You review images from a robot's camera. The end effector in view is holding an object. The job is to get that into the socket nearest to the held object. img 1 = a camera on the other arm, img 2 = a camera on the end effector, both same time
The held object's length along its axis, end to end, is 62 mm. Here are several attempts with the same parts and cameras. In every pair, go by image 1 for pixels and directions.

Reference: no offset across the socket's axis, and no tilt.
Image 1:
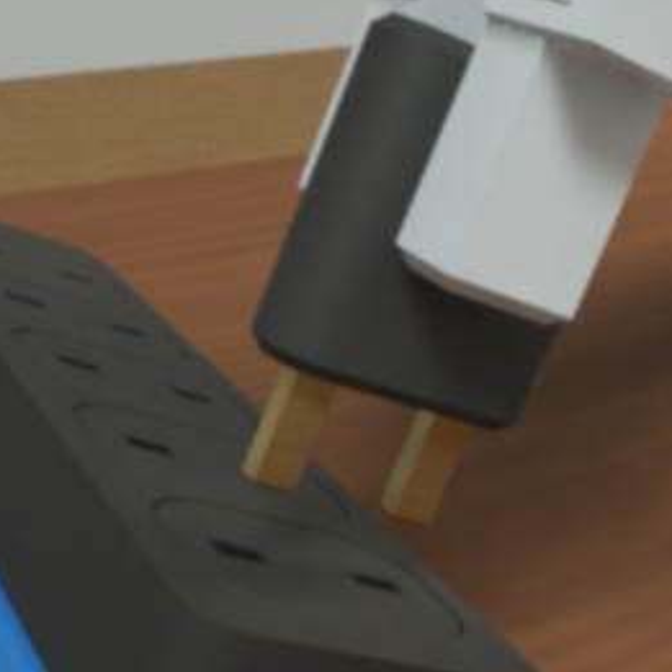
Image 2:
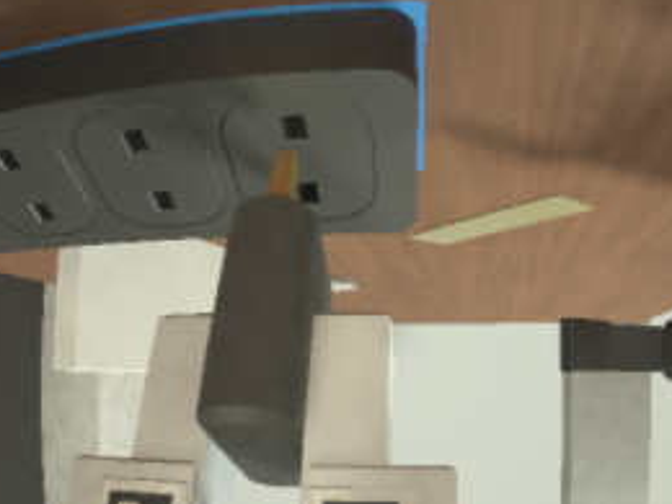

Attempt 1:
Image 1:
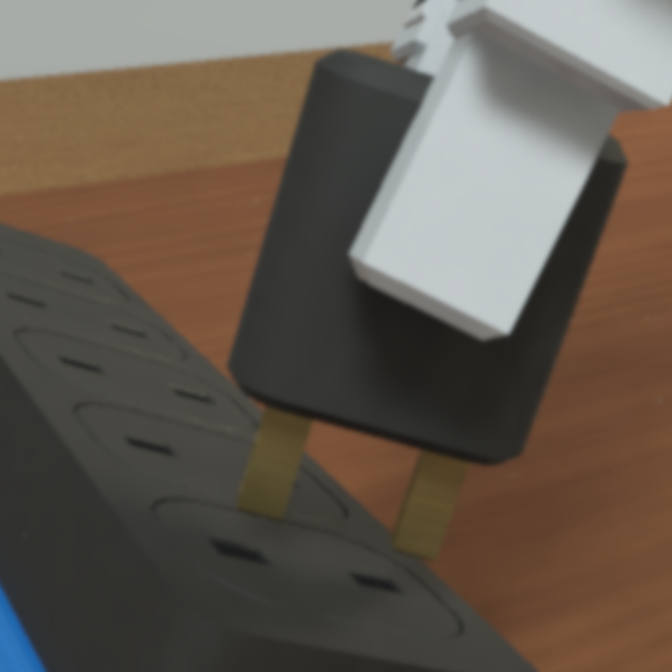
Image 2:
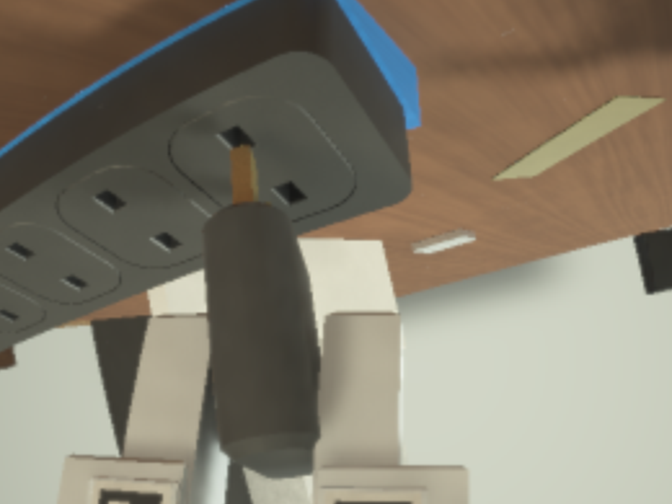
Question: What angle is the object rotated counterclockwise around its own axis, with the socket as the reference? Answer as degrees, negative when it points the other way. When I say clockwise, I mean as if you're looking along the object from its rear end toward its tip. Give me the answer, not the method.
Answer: -21.5
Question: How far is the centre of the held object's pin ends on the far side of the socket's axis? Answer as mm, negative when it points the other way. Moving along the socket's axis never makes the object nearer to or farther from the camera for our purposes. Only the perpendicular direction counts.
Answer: 2.0
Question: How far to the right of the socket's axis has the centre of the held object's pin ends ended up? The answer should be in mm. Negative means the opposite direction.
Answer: 1.5
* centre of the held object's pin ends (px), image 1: (336, 531)
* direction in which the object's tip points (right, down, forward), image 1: [-0.30, 0.90, 0.32]

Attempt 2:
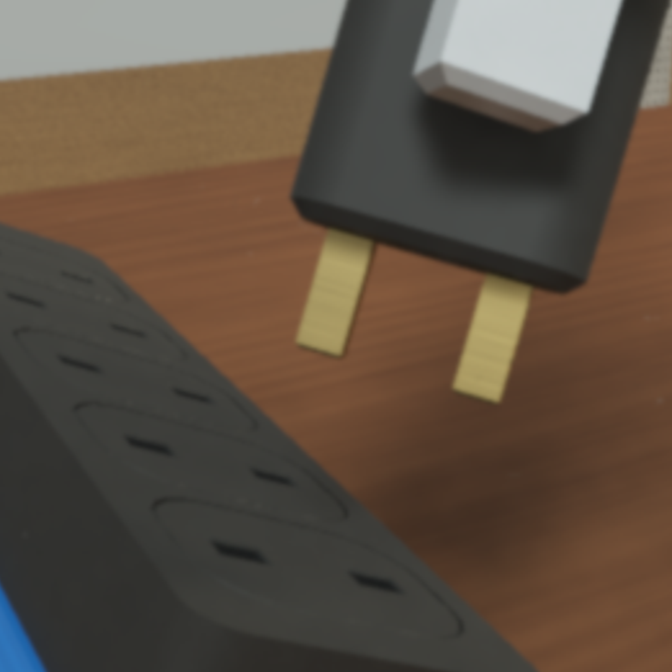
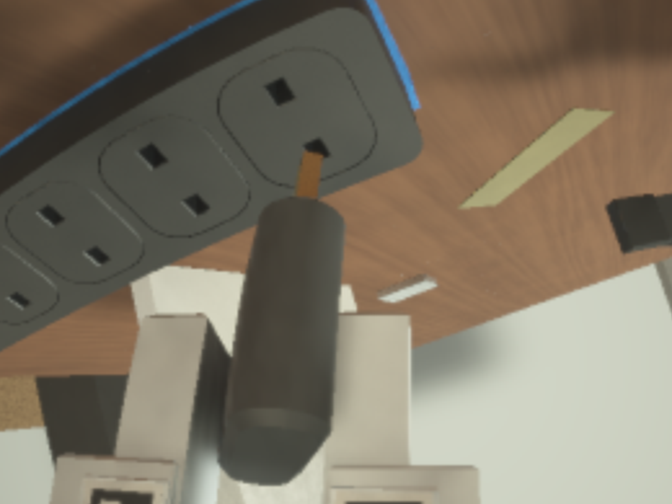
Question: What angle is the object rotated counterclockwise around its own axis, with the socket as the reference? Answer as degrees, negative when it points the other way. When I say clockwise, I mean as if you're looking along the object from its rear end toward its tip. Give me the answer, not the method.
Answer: -39.0
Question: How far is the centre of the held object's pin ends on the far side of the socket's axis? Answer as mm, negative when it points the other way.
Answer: 1.7
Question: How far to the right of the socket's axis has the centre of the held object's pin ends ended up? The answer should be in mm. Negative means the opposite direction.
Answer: 1.0
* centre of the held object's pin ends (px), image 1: (397, 376)
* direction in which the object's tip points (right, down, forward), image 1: [-0.28, 0.96, 0.05]

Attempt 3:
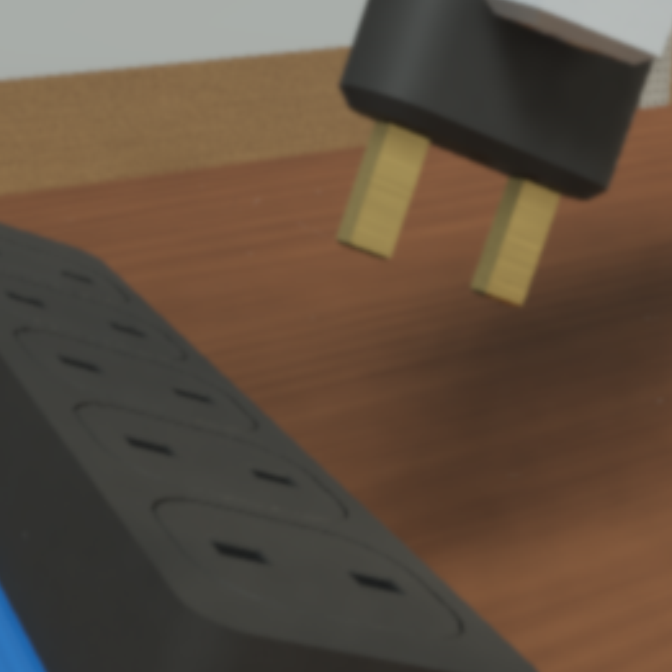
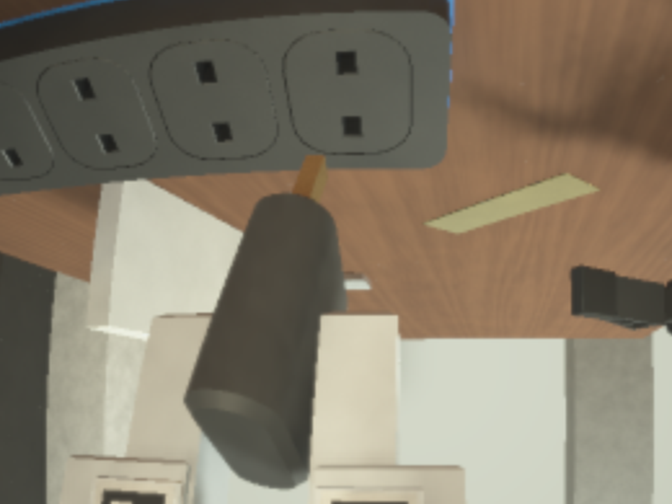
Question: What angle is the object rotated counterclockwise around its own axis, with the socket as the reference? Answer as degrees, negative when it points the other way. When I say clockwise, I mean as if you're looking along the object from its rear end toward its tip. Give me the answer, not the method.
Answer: 0.0
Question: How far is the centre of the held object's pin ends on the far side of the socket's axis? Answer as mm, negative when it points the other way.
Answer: 2.6
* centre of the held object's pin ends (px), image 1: (430, 276)
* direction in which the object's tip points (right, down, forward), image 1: [-0.32, 0.94, 0.10]

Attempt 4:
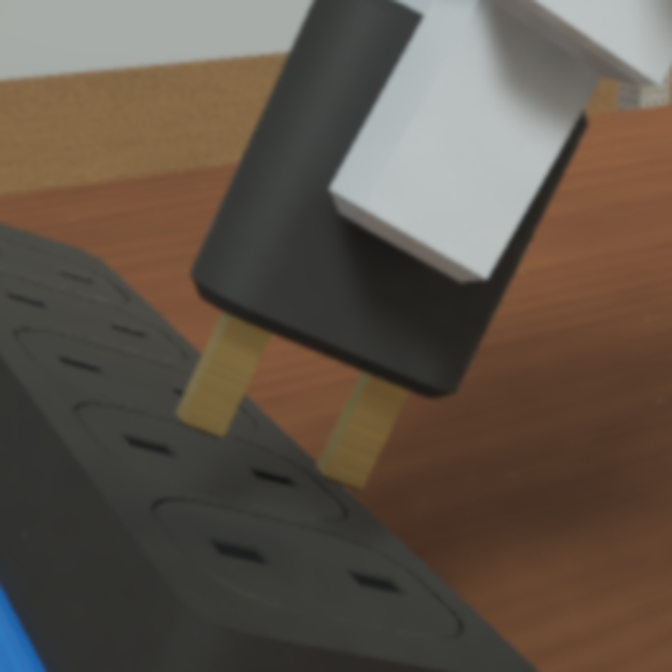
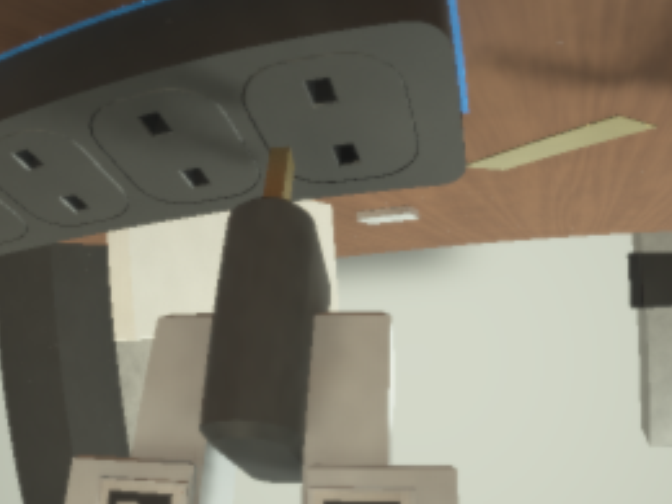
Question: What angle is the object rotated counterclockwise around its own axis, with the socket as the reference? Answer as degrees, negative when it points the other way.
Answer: -8.2
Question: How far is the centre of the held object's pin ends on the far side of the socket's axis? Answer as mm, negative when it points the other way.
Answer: 6.3
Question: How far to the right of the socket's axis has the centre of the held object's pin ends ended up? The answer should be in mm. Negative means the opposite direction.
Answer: -11.0
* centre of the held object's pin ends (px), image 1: (269, 455)
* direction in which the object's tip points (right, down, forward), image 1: [-0.43, 0.88, 0.17]
